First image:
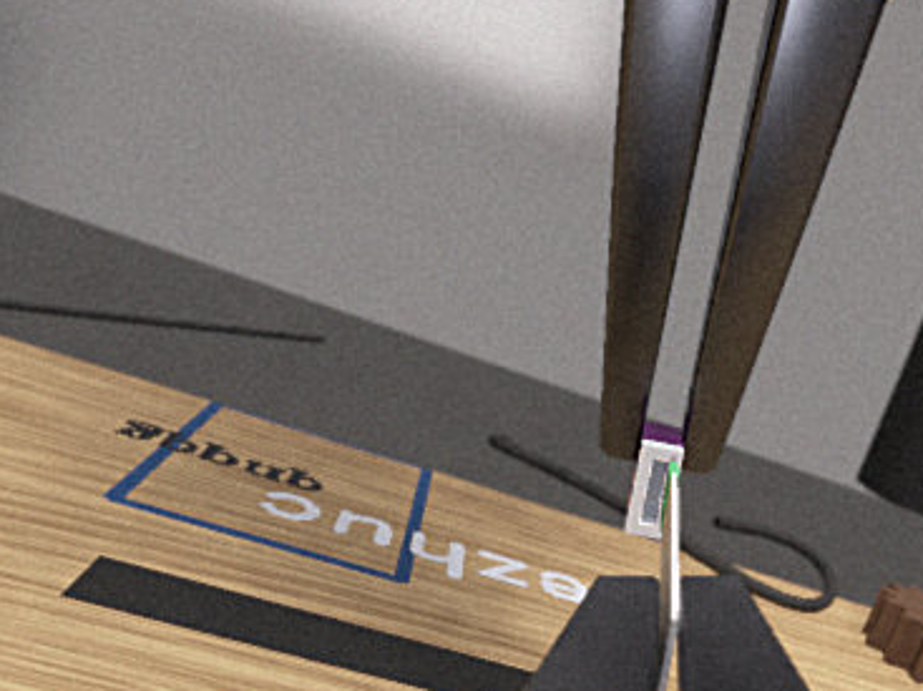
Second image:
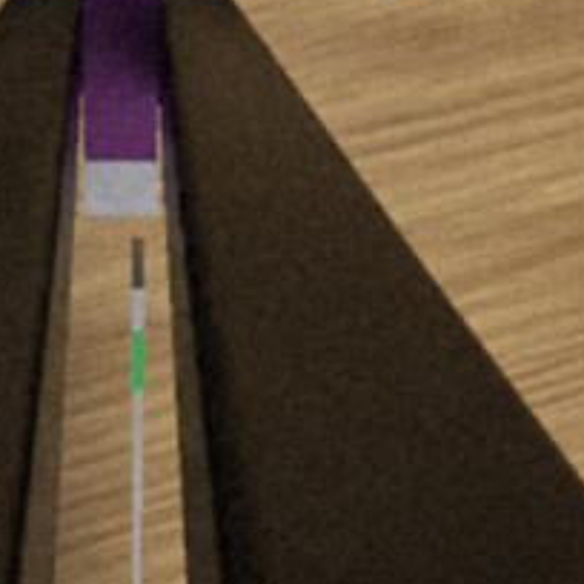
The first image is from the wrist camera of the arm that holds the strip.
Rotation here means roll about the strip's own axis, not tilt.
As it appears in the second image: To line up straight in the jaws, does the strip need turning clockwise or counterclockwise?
clockwise

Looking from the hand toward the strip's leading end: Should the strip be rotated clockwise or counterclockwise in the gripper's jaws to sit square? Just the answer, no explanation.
counterclockwise

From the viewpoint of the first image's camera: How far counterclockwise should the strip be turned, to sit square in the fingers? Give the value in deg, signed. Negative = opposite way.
9

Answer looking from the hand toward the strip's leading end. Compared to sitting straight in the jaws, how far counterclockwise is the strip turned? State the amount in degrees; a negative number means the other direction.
-9
